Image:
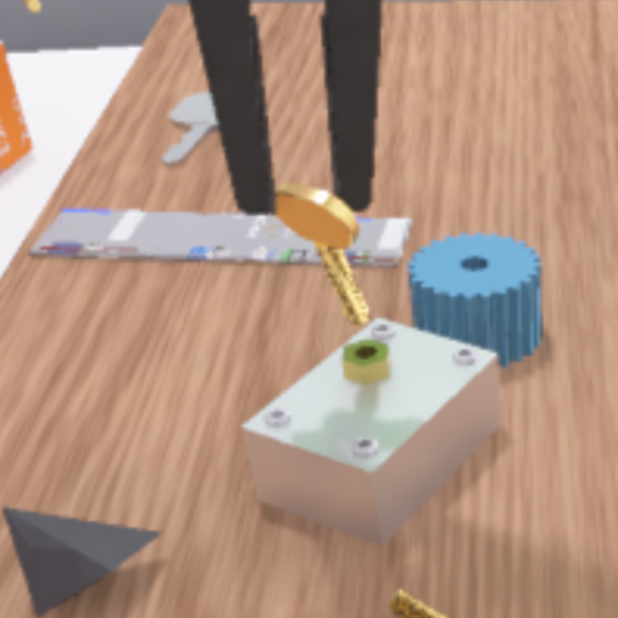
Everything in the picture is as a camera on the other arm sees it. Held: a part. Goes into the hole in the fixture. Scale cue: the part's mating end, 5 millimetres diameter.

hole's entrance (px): (365, 352)
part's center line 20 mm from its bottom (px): (332, 255)
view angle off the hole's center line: 57.9 degrees
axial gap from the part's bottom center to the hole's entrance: 7.9 mm
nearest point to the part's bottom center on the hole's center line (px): (361, 321)
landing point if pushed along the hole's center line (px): (362, 348)

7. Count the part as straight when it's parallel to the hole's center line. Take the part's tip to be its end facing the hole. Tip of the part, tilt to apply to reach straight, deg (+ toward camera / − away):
16.8°

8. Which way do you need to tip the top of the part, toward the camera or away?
away

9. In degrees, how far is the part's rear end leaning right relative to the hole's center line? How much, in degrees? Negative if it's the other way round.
-11.0

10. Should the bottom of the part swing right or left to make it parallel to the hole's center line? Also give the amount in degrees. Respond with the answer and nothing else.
11.0 degrees left
